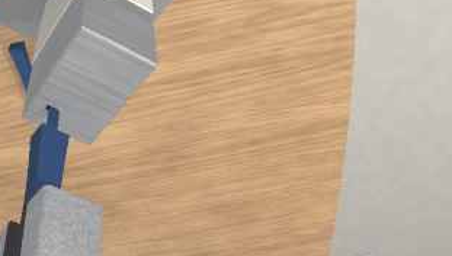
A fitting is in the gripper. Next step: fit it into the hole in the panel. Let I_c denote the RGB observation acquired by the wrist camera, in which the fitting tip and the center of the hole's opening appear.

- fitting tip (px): (53, 108)
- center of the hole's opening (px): (51, 109)
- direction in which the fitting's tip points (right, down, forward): [0.00, -0.76, 0.65]
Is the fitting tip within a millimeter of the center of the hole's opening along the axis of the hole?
yes
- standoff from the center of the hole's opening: 0.2 mm
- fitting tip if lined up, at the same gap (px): (51, 109)
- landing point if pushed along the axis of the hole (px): (53, 108)
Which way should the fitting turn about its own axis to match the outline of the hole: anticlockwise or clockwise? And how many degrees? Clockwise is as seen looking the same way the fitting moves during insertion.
Unclear from this view: somewhere between 25.0° clockwise and 15.0° anticlockwise. I'd look again from closer, or from another side.
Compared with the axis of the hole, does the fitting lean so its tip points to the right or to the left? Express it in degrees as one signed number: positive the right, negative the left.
0.0
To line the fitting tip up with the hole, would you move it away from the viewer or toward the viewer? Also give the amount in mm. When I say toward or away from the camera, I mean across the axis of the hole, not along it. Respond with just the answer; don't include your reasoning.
0.6 mm away
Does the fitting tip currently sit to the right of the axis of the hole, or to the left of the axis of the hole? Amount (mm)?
0.9 mm right
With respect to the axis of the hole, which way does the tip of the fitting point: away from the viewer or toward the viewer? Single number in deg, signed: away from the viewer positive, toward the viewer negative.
0.0
